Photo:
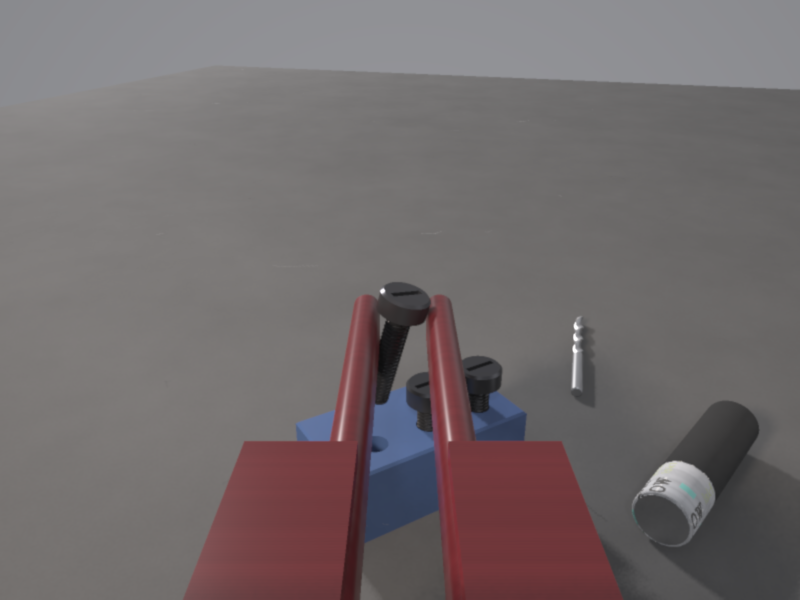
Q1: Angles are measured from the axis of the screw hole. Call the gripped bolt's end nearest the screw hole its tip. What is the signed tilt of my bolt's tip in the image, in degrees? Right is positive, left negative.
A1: -14.2°

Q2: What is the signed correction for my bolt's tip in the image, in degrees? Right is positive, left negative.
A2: 14.2°

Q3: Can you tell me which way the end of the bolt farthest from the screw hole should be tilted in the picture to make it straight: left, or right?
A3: Left

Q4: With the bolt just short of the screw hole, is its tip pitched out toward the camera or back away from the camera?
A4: Back away from the camera

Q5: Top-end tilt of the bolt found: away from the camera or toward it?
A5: The top end is tilted 3.5° toward the camera.

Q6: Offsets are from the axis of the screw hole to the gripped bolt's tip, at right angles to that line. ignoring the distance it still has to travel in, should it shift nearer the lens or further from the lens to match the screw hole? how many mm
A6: nearer the lens, 4.9 mm
